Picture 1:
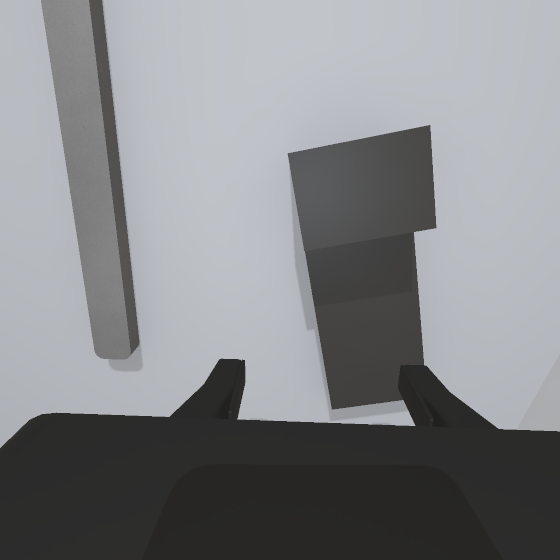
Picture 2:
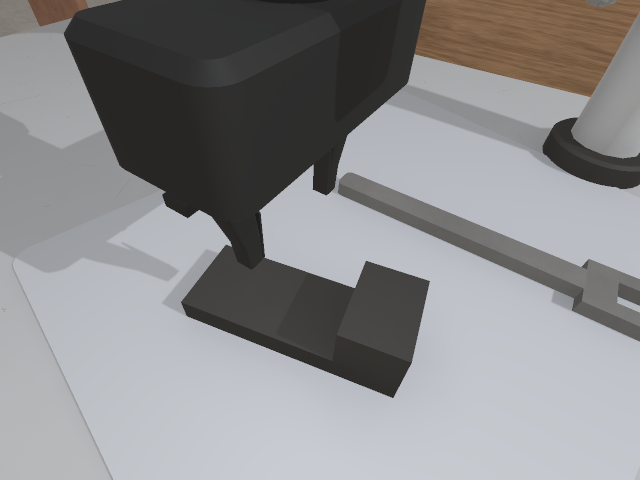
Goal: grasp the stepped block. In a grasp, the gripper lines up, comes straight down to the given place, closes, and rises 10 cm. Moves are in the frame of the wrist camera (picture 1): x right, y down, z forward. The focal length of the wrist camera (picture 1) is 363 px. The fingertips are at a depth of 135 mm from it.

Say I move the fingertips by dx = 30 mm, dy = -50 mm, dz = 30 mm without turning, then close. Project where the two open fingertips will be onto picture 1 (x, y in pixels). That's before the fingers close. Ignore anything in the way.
(317, 244) and (443, 247)

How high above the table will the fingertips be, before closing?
9 mm

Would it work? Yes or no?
No
